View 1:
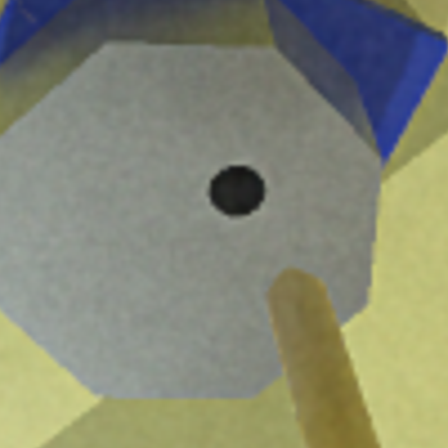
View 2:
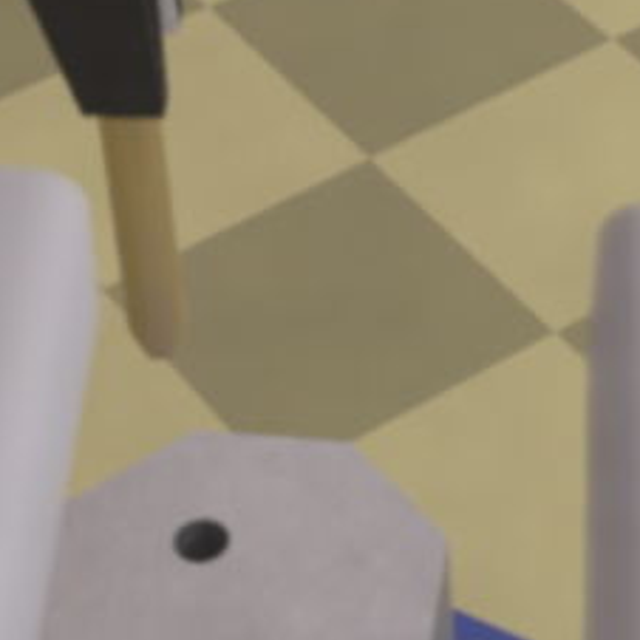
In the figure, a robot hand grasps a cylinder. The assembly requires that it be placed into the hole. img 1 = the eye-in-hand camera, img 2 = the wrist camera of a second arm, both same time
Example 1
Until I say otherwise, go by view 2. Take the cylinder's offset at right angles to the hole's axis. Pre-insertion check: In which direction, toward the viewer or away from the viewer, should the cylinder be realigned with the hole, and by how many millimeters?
Toward the viewer, 4.0 mm

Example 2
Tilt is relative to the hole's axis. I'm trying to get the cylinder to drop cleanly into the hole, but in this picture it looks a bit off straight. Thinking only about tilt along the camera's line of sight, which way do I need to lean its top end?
Toward the camera

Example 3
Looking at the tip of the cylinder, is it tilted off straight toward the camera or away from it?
Toward

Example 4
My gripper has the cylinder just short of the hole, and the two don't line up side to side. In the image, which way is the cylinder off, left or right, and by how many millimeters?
Left, 1.3 mm

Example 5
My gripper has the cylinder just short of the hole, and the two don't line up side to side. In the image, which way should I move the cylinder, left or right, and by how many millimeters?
Right, 1.3 mm

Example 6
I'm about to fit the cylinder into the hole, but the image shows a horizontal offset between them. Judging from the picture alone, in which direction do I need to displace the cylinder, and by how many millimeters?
Right, 1.3 mm.
